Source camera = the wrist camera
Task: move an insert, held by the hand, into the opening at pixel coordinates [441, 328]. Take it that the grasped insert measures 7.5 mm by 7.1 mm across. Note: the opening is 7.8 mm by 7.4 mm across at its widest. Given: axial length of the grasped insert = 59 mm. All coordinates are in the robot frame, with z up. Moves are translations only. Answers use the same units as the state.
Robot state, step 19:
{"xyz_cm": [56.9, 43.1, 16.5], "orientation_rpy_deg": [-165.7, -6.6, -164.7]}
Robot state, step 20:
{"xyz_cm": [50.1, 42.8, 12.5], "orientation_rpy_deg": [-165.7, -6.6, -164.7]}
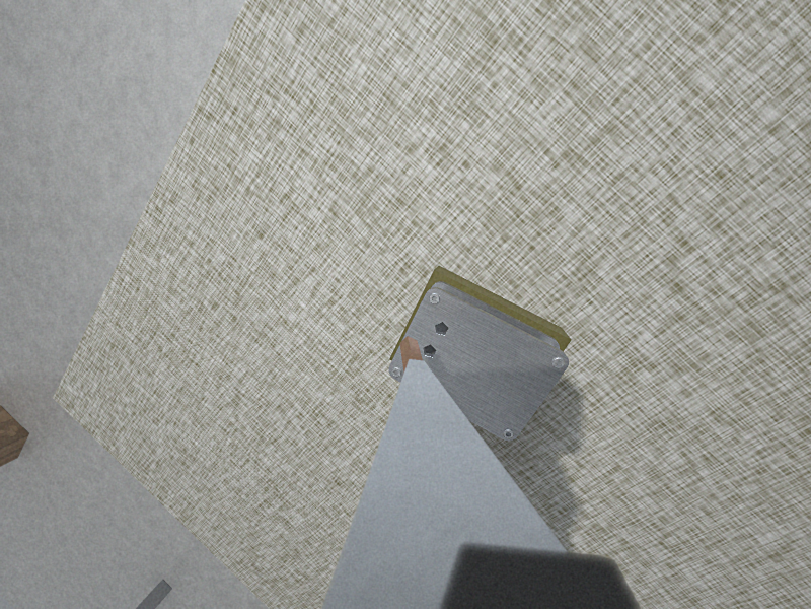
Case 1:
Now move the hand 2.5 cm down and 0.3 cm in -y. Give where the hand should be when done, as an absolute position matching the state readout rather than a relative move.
[50.1, 42.5, 10.0]
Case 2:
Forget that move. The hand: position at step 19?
[56.9, 43.1, 16.5]
